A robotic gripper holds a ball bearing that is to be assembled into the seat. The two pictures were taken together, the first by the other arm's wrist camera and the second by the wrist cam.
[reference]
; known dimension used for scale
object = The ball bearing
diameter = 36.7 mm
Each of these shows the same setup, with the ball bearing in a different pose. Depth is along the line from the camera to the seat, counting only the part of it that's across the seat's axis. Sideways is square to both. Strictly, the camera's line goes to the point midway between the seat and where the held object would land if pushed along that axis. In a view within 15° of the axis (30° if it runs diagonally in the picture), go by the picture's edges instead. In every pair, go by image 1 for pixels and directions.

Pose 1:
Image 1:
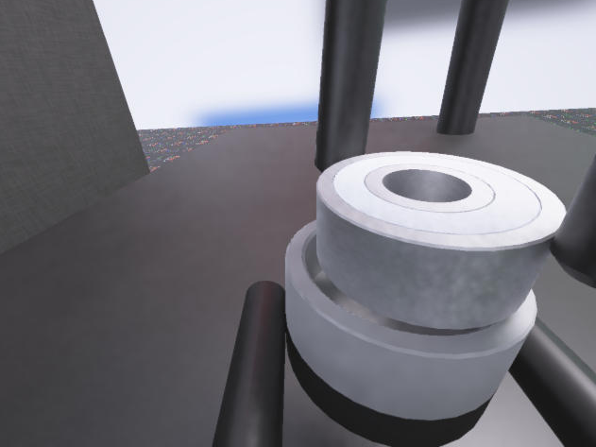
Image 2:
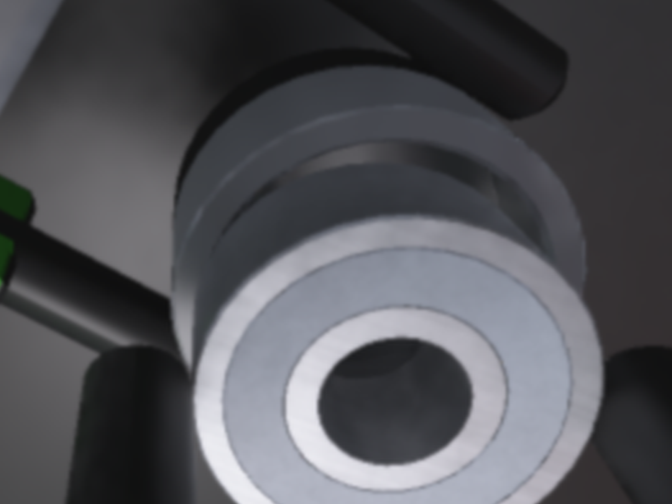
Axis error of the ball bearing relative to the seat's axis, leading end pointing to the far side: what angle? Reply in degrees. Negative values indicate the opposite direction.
4
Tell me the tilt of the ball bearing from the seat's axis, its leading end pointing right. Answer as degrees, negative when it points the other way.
1
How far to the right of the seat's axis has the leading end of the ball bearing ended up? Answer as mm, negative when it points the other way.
2.2
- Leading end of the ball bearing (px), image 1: [410, 249]
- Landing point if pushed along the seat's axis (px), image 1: [408, 259]
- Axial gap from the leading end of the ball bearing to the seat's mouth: 2.3 mm

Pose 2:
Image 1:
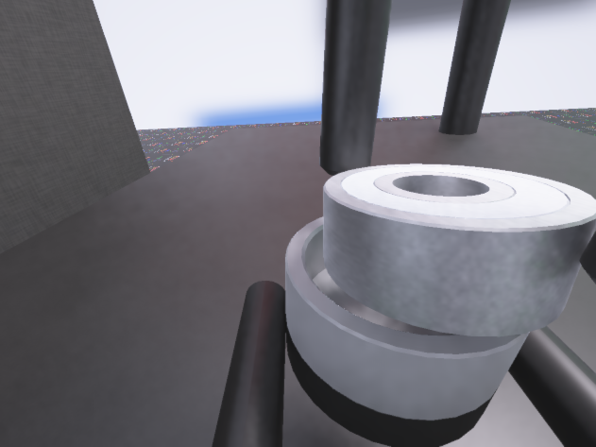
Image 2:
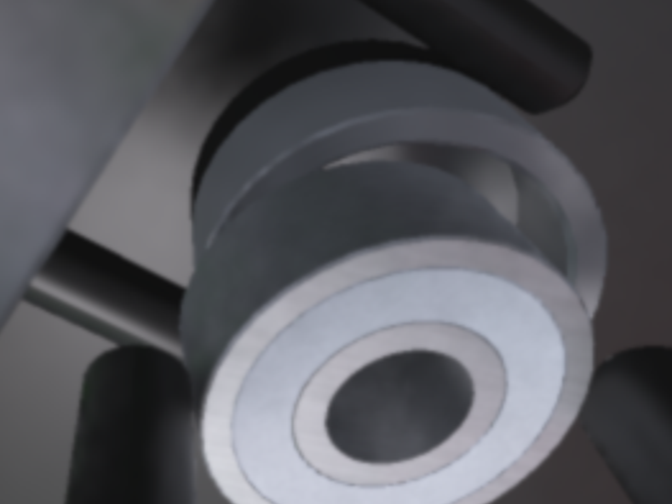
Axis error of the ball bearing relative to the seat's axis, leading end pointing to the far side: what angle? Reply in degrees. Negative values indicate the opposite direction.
-4
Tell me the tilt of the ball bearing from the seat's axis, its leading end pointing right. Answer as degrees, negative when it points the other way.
5
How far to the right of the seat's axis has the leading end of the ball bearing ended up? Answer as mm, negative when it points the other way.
5.1
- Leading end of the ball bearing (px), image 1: [426, 259]
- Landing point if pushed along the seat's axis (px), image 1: [422, 273]
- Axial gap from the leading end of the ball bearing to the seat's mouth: 3.1 mm

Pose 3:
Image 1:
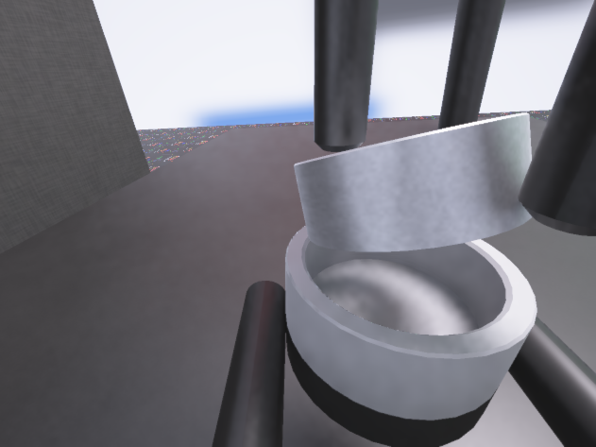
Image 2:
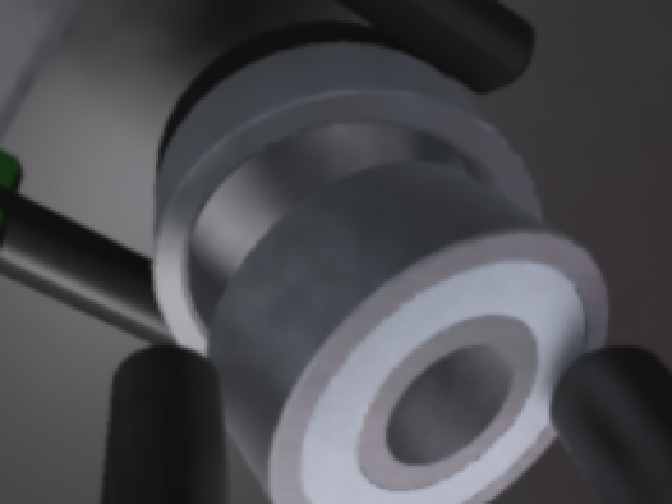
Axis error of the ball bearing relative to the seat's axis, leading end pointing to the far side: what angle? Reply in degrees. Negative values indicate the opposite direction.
-11
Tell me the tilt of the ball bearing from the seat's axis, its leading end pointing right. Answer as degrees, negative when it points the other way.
18
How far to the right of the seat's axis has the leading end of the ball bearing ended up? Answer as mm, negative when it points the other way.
-0.1
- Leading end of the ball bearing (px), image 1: [404, 217]
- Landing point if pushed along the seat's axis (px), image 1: [396, 256]
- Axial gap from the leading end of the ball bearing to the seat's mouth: 8.8 mm
